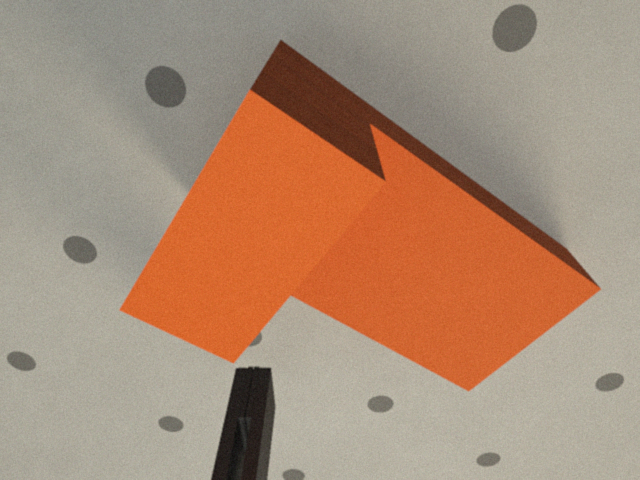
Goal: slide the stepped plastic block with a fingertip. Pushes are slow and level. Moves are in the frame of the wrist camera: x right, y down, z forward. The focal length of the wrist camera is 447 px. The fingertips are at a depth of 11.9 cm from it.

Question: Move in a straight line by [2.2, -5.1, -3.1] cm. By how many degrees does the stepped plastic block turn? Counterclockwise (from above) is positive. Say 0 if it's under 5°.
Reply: -30

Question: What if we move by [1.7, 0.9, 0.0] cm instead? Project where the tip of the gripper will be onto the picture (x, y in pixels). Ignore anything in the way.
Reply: [320, 421]
